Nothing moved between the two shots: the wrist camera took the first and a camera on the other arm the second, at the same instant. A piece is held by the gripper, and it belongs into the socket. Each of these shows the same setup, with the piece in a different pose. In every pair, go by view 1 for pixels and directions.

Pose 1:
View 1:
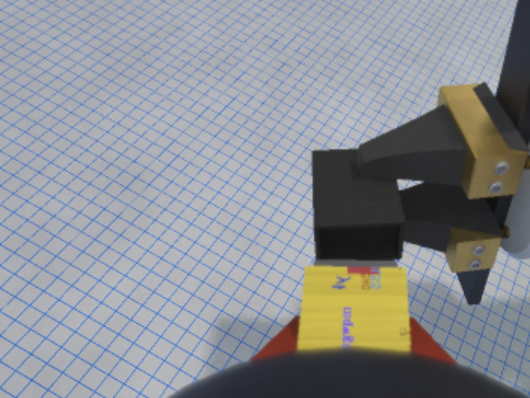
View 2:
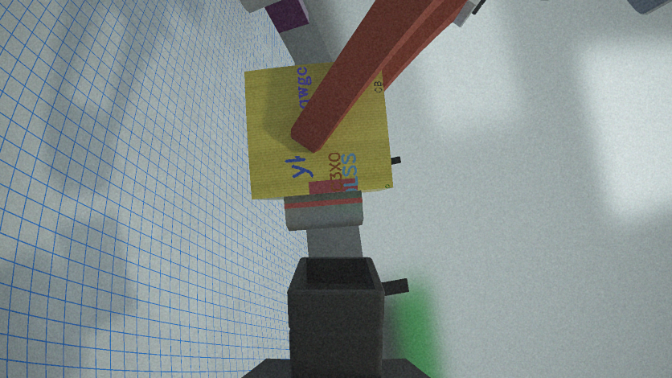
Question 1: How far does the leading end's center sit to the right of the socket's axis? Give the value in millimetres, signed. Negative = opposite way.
-2.3

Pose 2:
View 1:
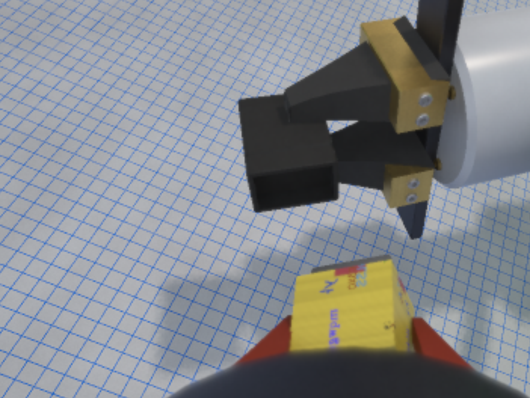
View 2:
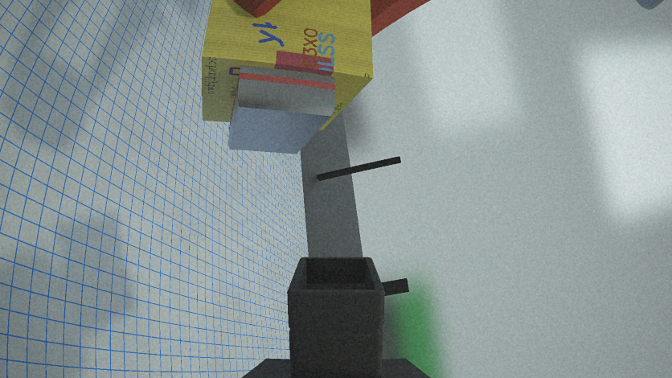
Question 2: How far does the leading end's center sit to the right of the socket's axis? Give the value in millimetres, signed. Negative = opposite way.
13.3
